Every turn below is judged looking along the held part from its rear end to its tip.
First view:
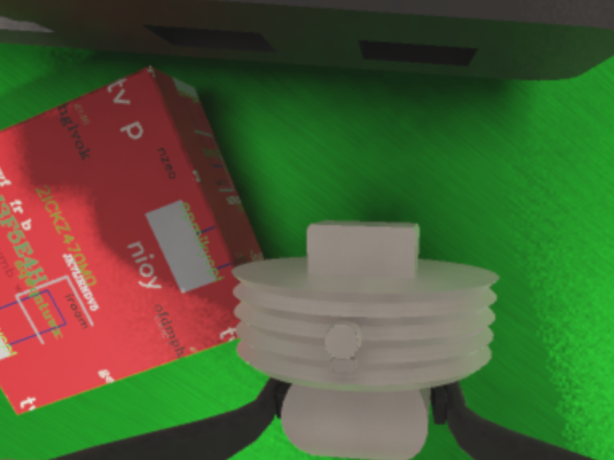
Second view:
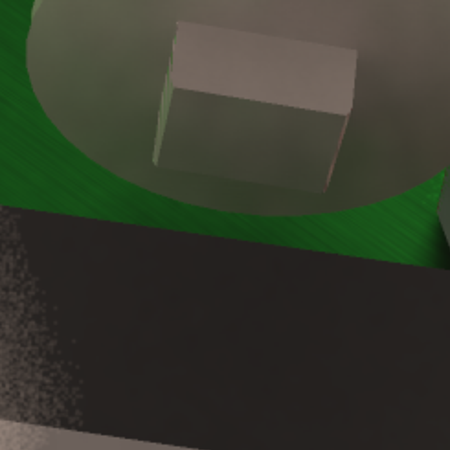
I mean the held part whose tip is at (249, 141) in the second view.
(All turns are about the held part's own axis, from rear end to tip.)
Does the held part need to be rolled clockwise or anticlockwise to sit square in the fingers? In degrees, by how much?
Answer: 5° clockwise
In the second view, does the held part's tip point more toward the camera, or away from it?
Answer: Toward
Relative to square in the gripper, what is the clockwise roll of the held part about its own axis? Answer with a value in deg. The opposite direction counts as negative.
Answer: -5
